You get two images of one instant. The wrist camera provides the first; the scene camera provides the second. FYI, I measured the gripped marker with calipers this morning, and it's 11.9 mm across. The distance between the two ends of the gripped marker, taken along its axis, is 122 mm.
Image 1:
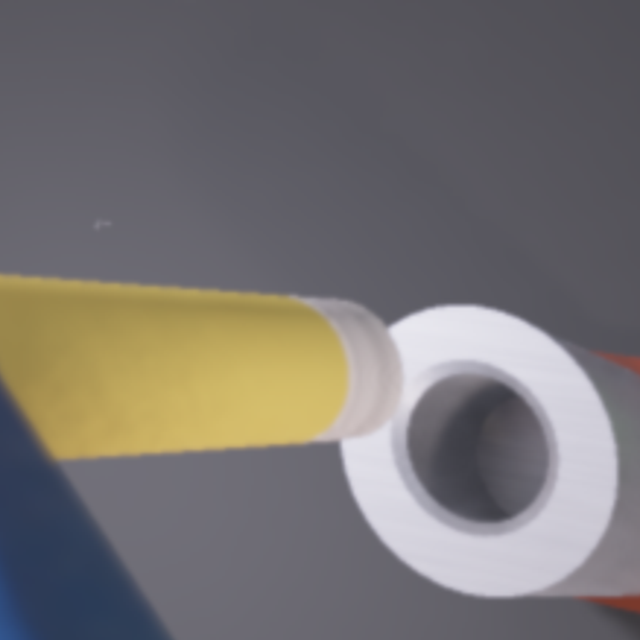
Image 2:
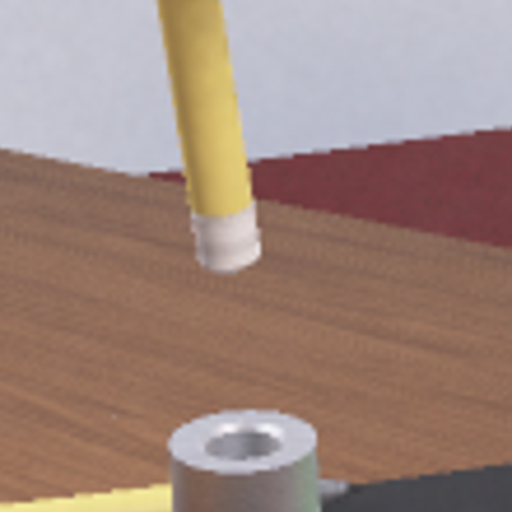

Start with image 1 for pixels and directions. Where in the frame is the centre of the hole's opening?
(472, 445)

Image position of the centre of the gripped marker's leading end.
(345, 368)

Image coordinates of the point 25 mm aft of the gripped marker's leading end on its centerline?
(210, 368)

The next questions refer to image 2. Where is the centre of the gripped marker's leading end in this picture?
(230, 260)

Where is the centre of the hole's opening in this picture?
(242, 440)

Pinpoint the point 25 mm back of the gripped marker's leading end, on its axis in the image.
(211, 141)

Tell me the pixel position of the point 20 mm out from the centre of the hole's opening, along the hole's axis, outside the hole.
(237, 344)

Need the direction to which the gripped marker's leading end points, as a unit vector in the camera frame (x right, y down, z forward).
[0.15, 0.92, 0.37]

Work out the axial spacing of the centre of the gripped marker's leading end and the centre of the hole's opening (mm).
35

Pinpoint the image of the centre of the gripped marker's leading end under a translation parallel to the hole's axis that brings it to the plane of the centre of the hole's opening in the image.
(240, 431)

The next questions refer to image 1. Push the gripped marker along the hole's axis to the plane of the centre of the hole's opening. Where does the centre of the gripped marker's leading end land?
(463, 402)

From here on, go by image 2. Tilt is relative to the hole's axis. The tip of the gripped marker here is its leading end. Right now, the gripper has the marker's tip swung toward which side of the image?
Right

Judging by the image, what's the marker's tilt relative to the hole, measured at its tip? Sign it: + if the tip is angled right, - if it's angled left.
5.4°

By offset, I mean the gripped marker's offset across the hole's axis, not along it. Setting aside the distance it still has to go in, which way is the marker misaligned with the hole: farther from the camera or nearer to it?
Farther

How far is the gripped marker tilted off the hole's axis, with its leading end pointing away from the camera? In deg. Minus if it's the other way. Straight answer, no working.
+5.4

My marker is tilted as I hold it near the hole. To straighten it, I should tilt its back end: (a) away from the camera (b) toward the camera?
a

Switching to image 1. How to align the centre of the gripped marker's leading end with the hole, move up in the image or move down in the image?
Down

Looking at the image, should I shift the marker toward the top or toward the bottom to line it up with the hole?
Shift it toward the bottom of the image.
